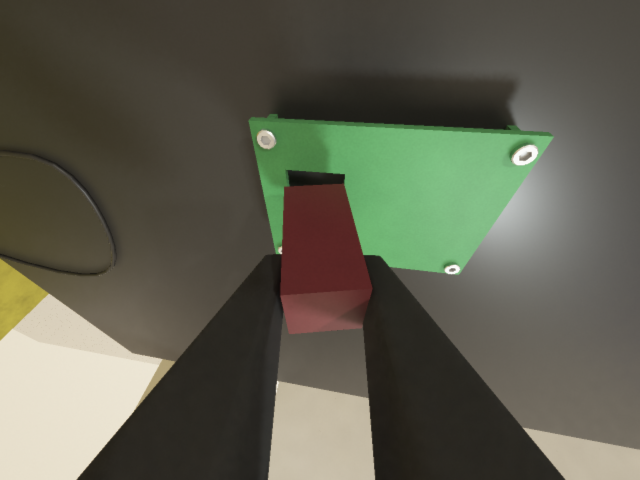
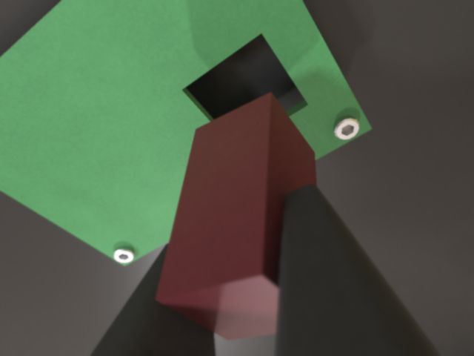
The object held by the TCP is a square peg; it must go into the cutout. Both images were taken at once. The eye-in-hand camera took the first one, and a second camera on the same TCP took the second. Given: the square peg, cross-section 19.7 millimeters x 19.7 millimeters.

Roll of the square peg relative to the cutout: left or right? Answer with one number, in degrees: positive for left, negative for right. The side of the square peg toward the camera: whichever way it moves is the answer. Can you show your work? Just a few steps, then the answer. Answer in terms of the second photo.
Across its tip, its midline runs from (221, 155) to (294, 124)
Matched to the cutout, that would run from (221, 155) to (294, 124)
So it's rolled about 0°
Answer: 0
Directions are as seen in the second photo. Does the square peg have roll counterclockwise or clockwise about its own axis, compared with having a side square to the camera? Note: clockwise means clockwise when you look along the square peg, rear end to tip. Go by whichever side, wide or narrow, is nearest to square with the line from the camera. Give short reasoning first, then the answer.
Across its tip, its midline runs from (221, 155) to (294, 124)
Square to the camera, that would run from (213, 137) to (299, 144)
So it's rolled about 36° counterclockwise
Answer: counterclockwise
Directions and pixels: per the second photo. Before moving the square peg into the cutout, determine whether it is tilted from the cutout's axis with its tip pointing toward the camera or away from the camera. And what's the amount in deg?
6° toward
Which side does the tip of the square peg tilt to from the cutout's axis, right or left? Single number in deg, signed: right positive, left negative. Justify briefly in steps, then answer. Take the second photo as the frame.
Tip at (256, 140)
30 mm back along its center line: (246, 258)
If it were straight, that would be at (279, 245)
The difference has a component of 35.5 px left
At about 5.79 px/mm, that's 35.5 / 5.79 = 6.1 mm
Its rear end leans asin(6.1 / 30) = 12° that way, so its tip points right
Answer: +12
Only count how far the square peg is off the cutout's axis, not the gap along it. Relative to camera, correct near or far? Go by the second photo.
Near
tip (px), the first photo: (314, 208)
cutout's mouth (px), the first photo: (315, 196)
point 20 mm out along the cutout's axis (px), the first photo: (306, 231)
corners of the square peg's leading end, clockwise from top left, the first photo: (284, 186), (344, 183), (340, 226), (289, 229)
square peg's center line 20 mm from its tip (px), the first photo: (319, 251)
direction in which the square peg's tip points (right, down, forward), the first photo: [-0.08, -0.70, 0.71]
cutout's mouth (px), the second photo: (247, 97)
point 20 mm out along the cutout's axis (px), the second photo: (258, 146)
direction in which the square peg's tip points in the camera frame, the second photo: [0.09, -0.75, 0.65]
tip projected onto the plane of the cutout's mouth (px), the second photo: (249, 112)
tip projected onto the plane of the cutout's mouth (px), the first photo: (319, 188)
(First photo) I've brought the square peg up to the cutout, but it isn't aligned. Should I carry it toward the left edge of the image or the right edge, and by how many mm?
The left edge, 0.9 mm
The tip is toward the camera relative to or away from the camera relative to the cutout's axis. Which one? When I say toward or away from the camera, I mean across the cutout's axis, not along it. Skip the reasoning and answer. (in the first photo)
toward
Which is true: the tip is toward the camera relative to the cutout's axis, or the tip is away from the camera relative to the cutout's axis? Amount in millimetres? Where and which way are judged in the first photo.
4.2 mm toward
